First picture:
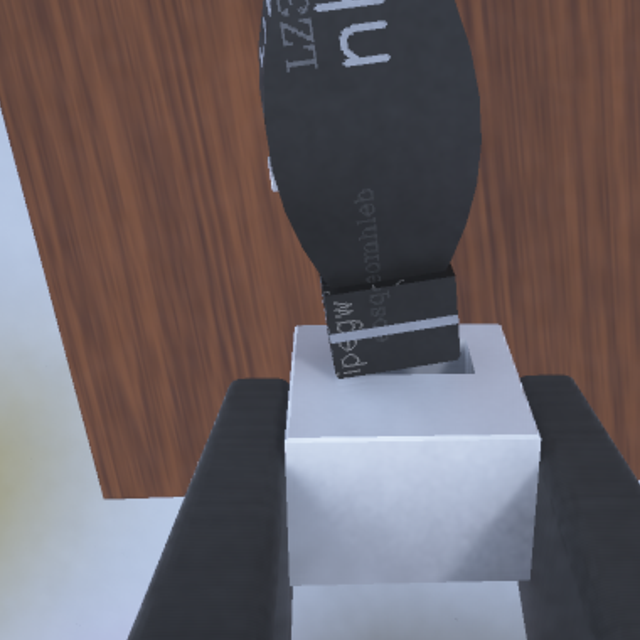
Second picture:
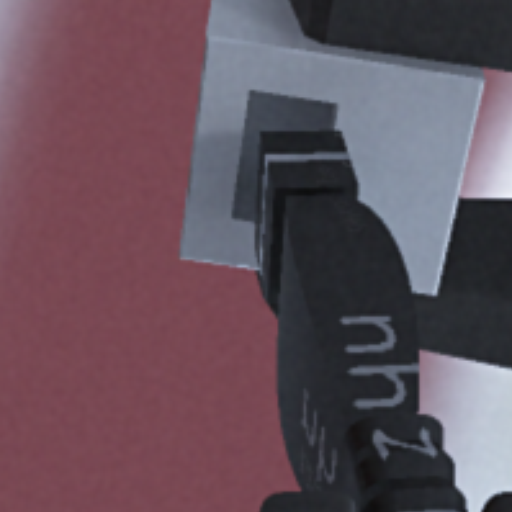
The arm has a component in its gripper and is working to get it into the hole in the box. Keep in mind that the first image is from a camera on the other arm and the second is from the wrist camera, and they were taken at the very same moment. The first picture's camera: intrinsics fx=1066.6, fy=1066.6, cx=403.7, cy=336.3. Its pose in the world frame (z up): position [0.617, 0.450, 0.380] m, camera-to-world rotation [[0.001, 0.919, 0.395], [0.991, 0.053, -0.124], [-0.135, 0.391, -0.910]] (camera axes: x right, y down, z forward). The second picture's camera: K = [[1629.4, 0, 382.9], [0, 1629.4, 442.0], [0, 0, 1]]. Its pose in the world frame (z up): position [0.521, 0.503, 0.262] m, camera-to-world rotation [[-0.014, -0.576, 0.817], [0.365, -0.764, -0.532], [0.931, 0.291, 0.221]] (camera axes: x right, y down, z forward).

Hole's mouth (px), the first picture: (406,356)
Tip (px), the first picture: (393,349)
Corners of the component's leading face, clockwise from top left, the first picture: (331,339), (443,321), (457,360), (339,379)
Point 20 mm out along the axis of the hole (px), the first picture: (410,170)
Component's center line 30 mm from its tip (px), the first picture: (364,69)
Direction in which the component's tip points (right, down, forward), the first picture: [0.08, 0.82, 0.57]
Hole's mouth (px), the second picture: (283,162)
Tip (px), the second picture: (295,186)
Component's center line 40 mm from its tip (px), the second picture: (372,469)
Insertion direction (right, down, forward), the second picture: [-0.03, -0.57, 0.82]
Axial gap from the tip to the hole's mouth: 1.5 mm
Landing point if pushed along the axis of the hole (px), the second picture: (296,179)
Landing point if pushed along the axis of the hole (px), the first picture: (392,362)
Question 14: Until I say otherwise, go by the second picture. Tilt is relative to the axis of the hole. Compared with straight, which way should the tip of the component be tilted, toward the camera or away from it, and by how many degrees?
Away from the camera, 7°
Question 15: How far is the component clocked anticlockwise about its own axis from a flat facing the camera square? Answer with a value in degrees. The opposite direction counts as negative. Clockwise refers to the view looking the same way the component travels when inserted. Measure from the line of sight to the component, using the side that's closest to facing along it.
-16
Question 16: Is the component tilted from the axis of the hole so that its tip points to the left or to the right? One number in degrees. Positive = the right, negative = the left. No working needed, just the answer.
-10
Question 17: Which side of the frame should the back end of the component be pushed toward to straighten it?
Left
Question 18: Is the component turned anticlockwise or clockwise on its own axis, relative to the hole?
Anticlockwise
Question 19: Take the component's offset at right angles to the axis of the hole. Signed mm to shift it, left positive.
1.2 mm
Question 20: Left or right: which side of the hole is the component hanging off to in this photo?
right
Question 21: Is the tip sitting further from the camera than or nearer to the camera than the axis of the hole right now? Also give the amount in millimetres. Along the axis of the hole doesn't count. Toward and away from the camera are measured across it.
Further, 1.7 mm
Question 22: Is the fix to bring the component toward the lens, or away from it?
Toward the lens, 1.7 mm.
